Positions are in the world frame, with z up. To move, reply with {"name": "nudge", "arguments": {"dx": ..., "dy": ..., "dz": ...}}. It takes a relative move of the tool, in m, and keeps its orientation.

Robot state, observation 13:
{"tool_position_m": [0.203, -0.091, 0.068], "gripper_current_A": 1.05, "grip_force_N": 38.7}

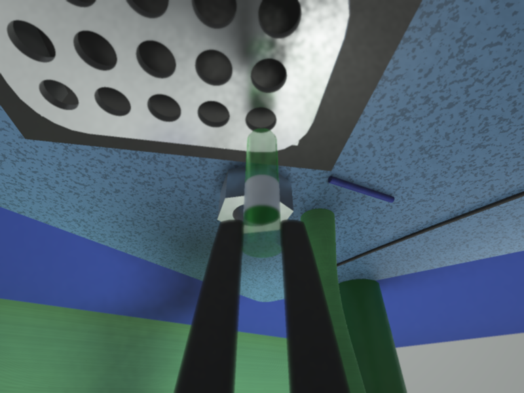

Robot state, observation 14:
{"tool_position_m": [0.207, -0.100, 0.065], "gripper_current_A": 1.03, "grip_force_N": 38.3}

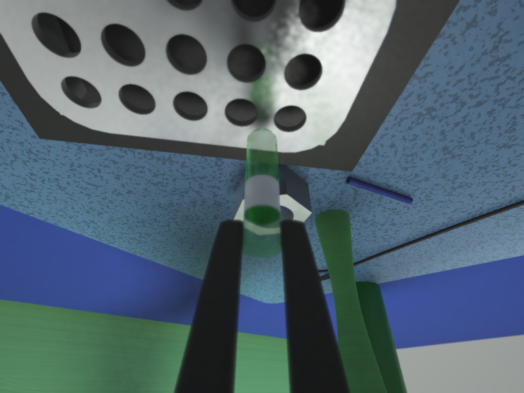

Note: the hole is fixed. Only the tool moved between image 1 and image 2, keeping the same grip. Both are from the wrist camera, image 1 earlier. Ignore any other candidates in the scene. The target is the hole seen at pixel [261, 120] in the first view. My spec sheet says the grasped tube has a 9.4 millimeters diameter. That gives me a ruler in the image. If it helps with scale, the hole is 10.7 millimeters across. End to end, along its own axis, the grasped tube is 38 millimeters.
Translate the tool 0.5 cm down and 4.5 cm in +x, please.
{"name": "nudge", "arguments": {"dx": 0.045, "dy": 0.000, "dz": -0.005}}
